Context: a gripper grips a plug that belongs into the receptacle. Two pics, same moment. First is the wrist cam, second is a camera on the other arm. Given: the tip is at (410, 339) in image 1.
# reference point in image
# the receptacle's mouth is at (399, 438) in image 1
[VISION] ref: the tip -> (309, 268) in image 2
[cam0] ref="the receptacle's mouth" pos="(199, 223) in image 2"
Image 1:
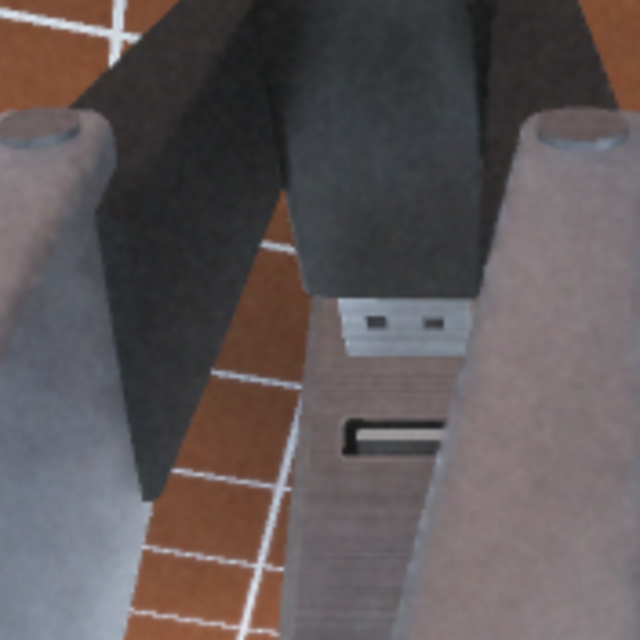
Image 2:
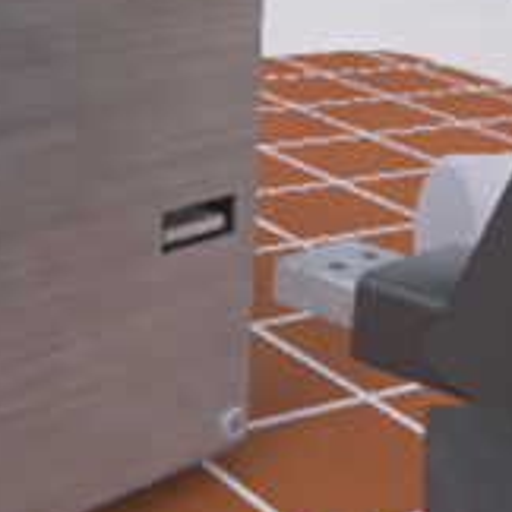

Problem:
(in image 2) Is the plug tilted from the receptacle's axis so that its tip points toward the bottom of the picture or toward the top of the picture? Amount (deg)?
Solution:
0°
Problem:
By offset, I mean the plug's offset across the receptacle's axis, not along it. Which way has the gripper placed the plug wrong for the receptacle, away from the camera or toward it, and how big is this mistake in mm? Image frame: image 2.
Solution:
Toward the camera, 2.1 mm.
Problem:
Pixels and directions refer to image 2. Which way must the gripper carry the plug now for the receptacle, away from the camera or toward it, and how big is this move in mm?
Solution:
Away from the camera, 2.1 mm.
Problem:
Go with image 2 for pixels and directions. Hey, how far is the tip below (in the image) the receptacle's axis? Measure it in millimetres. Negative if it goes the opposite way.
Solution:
0.9
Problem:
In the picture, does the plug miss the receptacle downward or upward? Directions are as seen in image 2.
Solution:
It misses downward in the picture.
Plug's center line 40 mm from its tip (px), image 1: (378, 25)
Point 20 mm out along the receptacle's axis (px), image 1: (385, 329)
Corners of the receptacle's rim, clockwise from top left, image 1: (345, 419), (457, 419), (456, 456), (342, 456)
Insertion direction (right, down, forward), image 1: [0.00, 0.72, 0.69]
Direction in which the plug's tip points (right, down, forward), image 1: [0.00, 0.72, 0.69]
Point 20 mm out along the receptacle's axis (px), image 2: (335, 267)
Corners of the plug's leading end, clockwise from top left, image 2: (273, 259), (346, 236), (343, 276), (271, 301)
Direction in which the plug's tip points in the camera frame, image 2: [-0.77, -0.36, 0.54]
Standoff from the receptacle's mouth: 18.3 mm
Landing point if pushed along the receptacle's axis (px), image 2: (184, 227)
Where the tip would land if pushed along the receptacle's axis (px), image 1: (421, 438)
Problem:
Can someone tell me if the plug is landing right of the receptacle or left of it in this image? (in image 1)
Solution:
It's landing right of it.
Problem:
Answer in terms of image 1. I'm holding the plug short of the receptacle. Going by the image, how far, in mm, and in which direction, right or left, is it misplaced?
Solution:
2.3 mm, right
